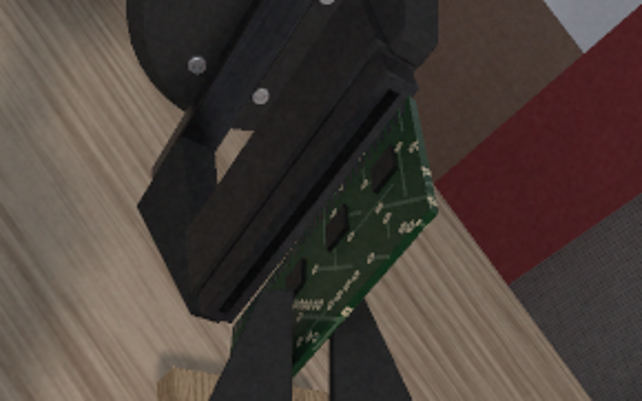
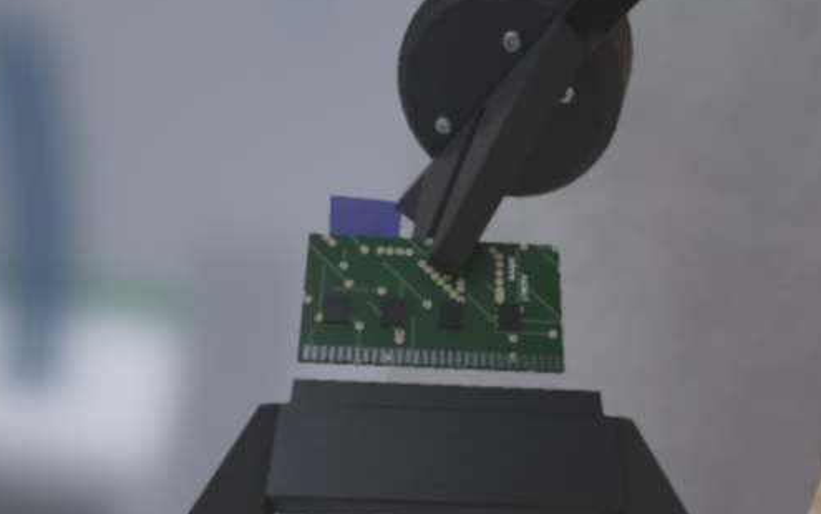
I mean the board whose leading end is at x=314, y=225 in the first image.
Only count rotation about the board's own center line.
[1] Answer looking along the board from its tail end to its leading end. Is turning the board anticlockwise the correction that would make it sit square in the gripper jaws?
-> yes
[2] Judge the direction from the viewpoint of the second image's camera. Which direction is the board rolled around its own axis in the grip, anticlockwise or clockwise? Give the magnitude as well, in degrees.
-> anticlockwise, 29°
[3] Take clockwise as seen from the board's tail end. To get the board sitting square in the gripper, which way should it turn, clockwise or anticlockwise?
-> anticlockwise
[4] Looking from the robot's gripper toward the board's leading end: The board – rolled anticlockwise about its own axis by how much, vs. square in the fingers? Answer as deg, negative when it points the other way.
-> -29
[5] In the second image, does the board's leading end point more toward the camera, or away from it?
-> toward
